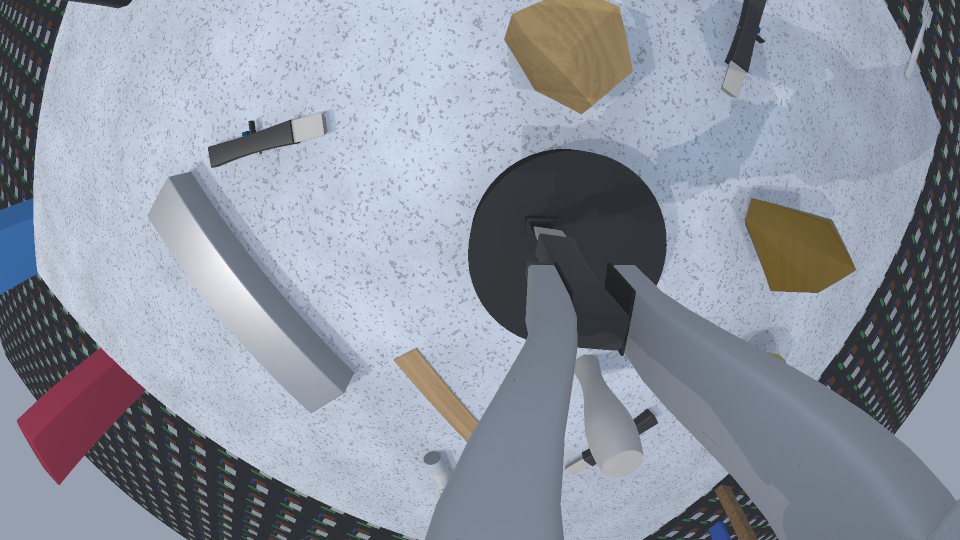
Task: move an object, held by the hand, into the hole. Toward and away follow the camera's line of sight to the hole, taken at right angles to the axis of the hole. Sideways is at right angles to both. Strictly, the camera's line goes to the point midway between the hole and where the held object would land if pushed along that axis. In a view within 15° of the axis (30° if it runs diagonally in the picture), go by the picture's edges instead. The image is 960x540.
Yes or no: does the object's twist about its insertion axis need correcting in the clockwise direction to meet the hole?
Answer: No
